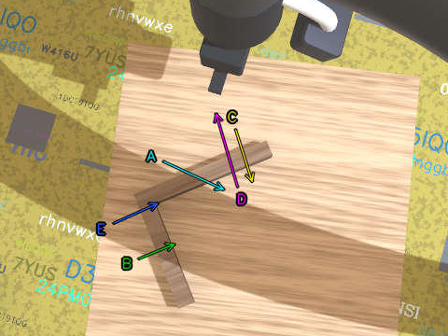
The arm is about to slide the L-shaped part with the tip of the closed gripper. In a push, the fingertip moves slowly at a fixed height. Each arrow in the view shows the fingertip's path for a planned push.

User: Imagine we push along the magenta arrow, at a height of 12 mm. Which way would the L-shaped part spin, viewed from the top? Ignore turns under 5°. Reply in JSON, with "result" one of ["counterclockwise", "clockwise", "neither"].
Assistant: {"result": "counterclockwise"}
